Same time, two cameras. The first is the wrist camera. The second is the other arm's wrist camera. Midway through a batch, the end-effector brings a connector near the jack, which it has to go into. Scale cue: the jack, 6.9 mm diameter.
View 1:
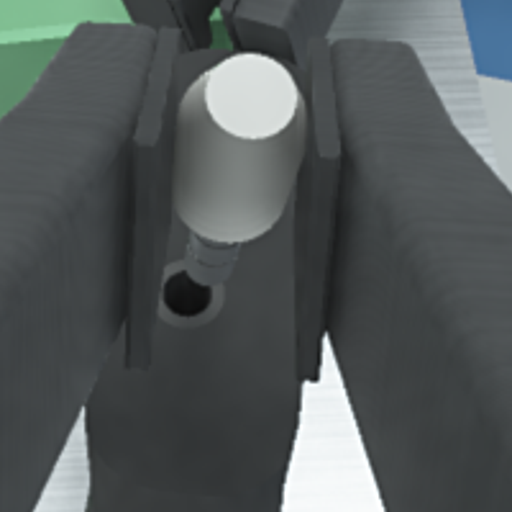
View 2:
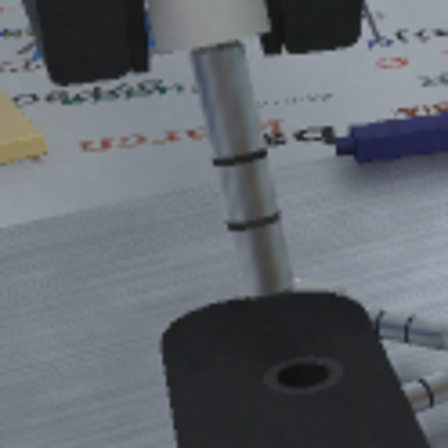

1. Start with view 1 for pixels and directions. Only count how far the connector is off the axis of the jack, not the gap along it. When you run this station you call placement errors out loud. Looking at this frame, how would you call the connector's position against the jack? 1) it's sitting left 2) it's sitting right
2

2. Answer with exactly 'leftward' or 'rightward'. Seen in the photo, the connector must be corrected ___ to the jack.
leftward

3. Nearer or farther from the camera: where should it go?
farther

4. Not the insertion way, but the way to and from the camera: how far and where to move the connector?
0.9 mm farther from the camera

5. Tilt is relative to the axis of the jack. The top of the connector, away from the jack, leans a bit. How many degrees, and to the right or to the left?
3° to the right

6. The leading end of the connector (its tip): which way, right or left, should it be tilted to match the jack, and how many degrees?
Right, 3°

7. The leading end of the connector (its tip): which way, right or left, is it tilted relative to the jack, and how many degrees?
Left, 3°

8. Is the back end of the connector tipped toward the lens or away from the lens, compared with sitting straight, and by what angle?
Toward the lens, 11°

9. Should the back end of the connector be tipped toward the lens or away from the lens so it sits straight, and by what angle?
Away from the lens, 11°
